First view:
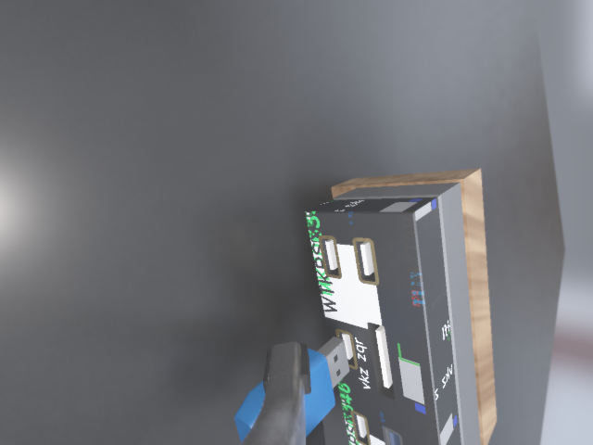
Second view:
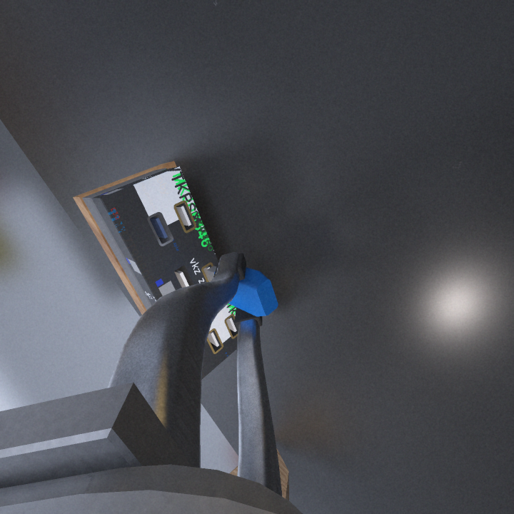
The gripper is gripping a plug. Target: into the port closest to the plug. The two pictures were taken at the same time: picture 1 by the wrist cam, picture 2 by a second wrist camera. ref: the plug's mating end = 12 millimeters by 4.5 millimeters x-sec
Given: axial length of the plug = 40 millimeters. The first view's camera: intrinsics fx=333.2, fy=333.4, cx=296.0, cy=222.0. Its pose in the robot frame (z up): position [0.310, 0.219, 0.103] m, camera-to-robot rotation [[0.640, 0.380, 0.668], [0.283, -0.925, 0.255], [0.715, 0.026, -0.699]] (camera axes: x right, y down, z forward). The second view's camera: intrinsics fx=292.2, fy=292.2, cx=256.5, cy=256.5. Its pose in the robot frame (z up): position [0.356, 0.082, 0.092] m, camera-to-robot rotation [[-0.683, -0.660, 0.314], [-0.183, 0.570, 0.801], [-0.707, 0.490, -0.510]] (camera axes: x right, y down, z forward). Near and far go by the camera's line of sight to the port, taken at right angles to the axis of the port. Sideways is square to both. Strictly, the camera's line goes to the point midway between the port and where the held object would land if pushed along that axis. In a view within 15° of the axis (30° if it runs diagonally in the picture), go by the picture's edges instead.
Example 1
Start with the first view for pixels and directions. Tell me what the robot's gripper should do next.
It's lined up and straight, so slide it straight in.
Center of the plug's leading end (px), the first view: [341, 353]
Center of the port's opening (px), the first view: [346, 349]
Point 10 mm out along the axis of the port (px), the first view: [328, 366]
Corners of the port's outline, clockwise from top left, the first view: [338, 331], [349, 335], [355, 366], [343, 362]
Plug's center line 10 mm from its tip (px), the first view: [323, 371]
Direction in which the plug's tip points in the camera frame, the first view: [0.67, -0.30, 0.68]
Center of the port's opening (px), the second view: [211, 276]
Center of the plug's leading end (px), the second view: [214, 277]
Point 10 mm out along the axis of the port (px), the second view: [222, 280]
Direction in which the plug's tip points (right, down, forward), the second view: [-0.64, -0.15, 0.75]
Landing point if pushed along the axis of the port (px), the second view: [211, 276]
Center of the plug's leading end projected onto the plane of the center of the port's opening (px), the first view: [346, 349]
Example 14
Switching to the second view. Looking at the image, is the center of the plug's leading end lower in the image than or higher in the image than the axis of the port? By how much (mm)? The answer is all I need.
0.1 mm higher
